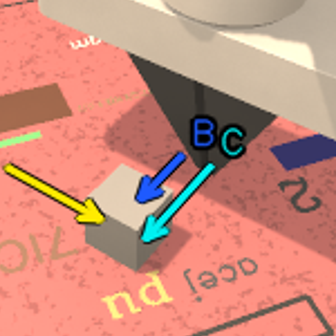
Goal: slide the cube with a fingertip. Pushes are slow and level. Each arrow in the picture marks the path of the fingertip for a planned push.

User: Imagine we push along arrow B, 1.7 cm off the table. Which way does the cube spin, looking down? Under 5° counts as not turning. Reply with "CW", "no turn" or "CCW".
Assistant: no turn
